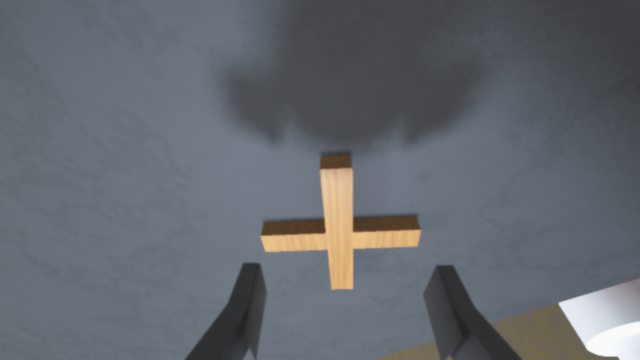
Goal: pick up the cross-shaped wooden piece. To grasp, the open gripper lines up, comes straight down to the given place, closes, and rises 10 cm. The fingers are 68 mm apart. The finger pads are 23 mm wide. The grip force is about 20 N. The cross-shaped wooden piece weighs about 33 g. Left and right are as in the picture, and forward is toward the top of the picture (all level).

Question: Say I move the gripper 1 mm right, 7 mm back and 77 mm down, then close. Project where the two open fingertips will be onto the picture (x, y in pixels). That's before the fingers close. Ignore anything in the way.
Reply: (286, 174) and (393, 175)

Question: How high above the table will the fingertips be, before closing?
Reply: 3 mm

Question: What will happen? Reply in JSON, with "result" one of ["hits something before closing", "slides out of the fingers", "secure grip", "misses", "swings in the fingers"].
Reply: {"result": "secure grip"}

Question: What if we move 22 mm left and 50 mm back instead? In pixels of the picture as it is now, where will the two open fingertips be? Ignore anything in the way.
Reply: (234, 328) and (364, 330)

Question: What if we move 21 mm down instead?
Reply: (271, 237) and (416, 239)

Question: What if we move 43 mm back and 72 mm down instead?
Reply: (288, 218) and (385, 219)

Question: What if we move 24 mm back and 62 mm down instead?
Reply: (284, 209) and (392, 210)

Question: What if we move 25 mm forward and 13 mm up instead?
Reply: (247, 273) and (459, 276)

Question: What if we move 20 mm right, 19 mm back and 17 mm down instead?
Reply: (313, 268) and (449, 270)

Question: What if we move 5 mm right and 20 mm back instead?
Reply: (280, 301) and (429, 303)
